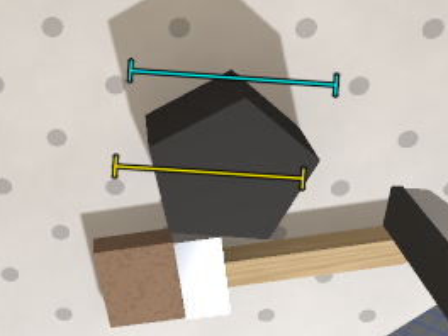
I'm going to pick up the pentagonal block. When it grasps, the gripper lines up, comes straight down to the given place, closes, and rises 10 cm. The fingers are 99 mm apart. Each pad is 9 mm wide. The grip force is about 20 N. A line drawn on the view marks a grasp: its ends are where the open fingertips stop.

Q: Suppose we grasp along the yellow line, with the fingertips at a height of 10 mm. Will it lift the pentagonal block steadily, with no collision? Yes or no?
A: Yes
